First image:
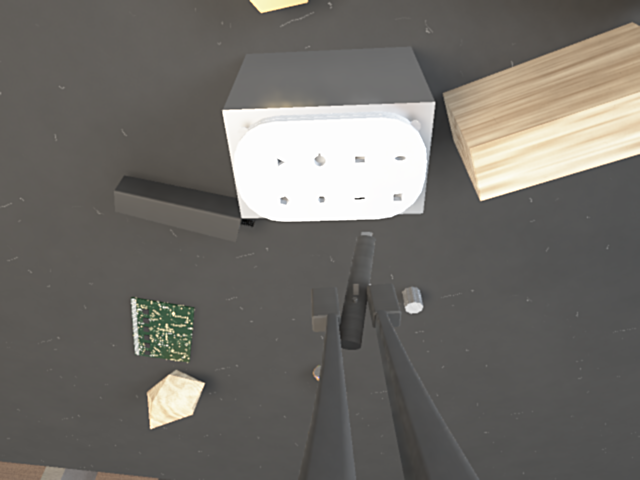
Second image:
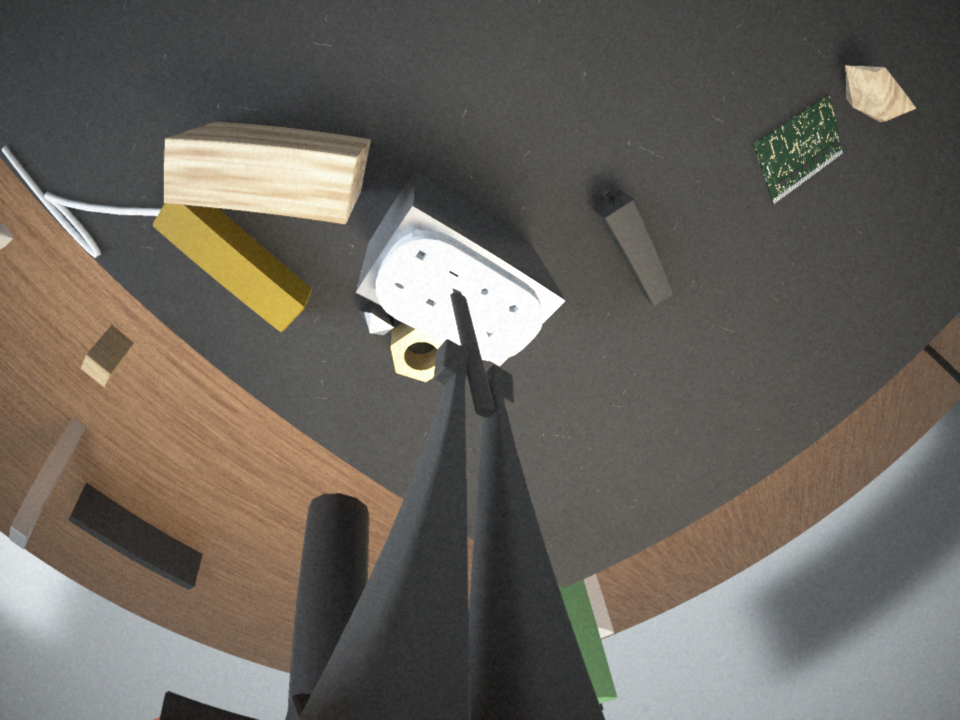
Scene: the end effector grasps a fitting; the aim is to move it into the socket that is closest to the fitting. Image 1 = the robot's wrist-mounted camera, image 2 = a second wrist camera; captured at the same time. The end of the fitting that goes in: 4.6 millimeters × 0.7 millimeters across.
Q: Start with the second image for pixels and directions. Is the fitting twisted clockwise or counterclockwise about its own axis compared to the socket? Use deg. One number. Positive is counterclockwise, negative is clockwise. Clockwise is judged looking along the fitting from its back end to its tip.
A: 0
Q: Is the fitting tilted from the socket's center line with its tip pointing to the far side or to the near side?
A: near side
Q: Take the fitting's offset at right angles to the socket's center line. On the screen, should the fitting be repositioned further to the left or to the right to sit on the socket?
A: It should be repositioned further to the left.
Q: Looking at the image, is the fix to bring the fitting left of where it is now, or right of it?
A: The fix is to bring it left.
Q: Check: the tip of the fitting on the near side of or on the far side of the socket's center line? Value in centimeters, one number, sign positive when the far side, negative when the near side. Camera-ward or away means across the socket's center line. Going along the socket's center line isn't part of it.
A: -0.50
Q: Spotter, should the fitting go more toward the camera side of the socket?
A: No
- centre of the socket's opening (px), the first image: [359, 198]
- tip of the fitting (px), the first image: [366, 232]
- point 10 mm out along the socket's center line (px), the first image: [360, 209]
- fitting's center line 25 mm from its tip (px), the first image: [360, 270]
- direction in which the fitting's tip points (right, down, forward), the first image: [0.18, -0.57, 0.80]
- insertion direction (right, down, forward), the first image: [0.02, -0.57, 0.82]
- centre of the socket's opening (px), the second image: [453, 274]
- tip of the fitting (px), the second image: [456, 290]
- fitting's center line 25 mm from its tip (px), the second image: [466, 332]
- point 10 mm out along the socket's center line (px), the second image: [453, 286]
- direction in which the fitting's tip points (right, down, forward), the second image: [-0.18, -0.73, 0.66]
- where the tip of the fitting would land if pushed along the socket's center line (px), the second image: [456, 264]
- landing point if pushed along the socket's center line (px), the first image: [363, 207]
